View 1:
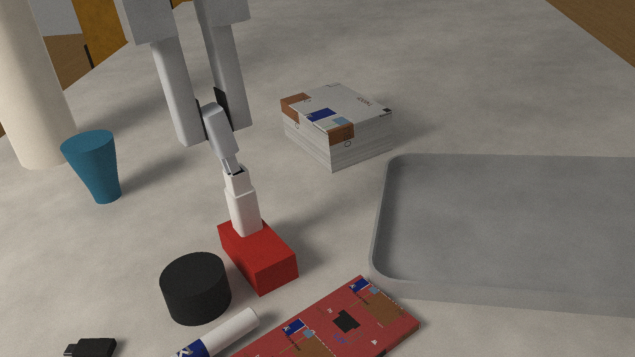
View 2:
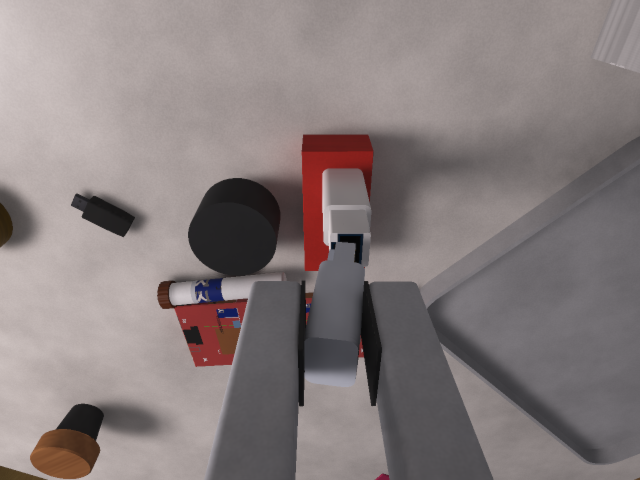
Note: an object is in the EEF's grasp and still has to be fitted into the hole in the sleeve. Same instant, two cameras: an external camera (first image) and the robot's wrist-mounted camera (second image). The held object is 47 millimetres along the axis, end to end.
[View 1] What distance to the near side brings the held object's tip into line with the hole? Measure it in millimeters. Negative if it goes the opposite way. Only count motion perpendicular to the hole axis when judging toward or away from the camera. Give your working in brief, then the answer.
View 1: tip at (233, 168), hole at (235, 169)
View 2: tip at (345, 256), hole at (349, 250)
Let g be the gap along the axis, d the offset away from view 1's camera, and s the offset to the right in view 1
s ≈ -1.3 mm
In view 1 it looks 0.8 mm out along the axis: 0.87 g + 0.5 d = 0.8
In view 2 it looks 1.8 mm out along the axis: 0.58 g - 0.74 d + 0.36 s = 1.8
Solving: g = 1.8 mm, d = -1.6 mm
Answer: -1.6

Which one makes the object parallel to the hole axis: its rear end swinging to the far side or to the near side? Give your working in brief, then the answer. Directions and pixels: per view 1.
Tip at (233, 168)
30 mm back along its center line: (218, 131)
If it were straight, that would be at (224, 129)
The difference has a component of 0.9 px to the near side
At about 0.66 px/mm, that's 0.9 / 0.66 = 1.4 mm
Its rear end leans asin(1.4 / 30) = 3° that way, so its tip points to the far side
Answer: Far side

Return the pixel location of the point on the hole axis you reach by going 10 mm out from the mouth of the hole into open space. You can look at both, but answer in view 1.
(232, 157)

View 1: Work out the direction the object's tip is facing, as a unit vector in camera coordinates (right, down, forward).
[0.21, 0.79, 0.58]

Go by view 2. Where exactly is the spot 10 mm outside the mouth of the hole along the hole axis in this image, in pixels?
(351, 267)

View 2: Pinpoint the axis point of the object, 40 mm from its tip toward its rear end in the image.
(332, 343)

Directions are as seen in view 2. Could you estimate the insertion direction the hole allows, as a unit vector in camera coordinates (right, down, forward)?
[-0.01, -0.55, 0.84]

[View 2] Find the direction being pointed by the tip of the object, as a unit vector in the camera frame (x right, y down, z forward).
[0.13, -0.55, 0.83]

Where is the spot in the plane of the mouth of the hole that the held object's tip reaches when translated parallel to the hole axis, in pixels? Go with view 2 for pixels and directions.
(344, 252)

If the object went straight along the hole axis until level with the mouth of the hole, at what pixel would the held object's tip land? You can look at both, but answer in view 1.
(233, 171)

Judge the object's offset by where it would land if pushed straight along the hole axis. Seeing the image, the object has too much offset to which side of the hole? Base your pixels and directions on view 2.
The left

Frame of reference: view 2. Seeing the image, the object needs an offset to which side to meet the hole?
The right

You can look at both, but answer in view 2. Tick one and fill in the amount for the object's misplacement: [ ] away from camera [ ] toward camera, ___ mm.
Away from camera, 0.9 mm

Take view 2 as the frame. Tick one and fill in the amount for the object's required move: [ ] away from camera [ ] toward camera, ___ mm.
Toward camera, 0.9 mm
